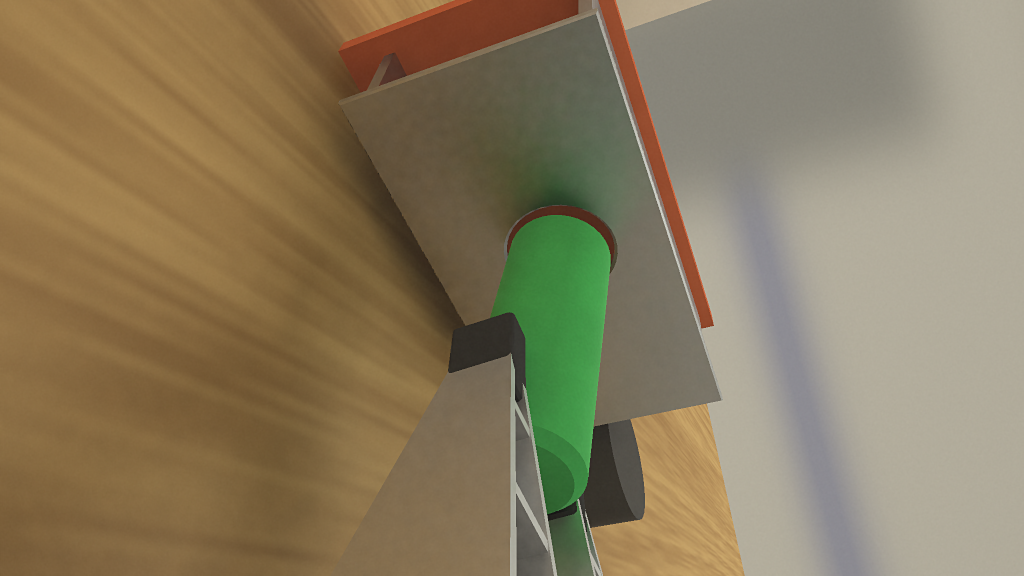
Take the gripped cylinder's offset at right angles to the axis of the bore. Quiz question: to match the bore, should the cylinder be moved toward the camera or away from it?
Away from it

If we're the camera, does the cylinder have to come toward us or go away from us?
away from us

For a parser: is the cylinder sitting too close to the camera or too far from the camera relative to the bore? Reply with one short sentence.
It is too close to the camera.

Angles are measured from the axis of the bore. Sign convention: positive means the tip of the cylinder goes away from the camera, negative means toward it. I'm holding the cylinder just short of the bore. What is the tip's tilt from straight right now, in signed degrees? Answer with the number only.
2

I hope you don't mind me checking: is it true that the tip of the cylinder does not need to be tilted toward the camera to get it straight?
No

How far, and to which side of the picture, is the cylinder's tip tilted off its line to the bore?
5° to the right
